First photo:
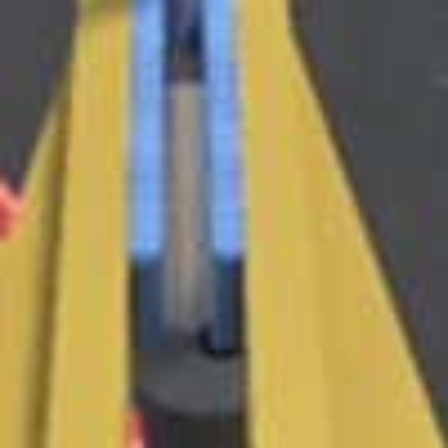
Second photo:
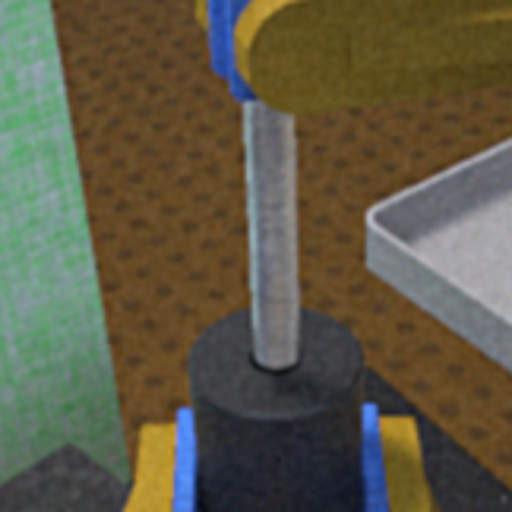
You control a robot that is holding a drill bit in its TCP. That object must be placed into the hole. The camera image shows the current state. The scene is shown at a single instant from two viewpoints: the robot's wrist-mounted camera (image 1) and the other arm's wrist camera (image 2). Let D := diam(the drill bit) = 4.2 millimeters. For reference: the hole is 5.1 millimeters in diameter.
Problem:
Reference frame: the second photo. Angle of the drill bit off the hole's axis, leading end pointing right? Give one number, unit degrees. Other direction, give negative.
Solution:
0
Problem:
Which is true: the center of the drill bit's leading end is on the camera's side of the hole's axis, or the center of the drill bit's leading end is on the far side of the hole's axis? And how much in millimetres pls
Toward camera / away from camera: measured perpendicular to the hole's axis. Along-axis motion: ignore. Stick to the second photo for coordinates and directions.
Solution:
3 mm to the camera's side
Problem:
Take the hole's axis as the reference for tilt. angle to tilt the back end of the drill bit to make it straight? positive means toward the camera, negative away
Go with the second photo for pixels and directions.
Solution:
+6°
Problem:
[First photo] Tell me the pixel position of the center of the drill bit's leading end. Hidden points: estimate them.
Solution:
(186, 315)
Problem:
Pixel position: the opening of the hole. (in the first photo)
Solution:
(224, 338)
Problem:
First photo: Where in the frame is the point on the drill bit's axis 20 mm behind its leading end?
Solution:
(184, 140)
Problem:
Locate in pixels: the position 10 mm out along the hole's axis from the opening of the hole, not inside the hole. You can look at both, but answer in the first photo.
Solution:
(211, 252)
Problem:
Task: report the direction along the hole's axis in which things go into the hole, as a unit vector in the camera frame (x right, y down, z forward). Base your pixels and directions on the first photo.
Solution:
[0.11, 0.80, 0.59]
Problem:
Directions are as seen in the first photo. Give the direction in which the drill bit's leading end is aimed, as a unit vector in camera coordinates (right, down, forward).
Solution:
[0.00, 0.78, 0.62]
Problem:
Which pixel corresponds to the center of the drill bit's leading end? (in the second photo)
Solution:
(277, 359)
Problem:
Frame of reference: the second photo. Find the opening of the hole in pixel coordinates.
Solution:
(275, 356)
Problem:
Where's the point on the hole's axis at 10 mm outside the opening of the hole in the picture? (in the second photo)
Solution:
(273, 273)
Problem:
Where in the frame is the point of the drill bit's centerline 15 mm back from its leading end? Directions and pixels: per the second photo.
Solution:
(272, 217)
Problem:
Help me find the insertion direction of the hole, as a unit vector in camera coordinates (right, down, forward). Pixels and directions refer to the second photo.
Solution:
[0.03, 0.73, 0.68]
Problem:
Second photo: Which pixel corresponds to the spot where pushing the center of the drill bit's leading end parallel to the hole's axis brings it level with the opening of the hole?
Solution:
(277, 377)
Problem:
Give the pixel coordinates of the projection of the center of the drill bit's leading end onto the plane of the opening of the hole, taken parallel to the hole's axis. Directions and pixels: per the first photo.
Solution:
(189, 334)
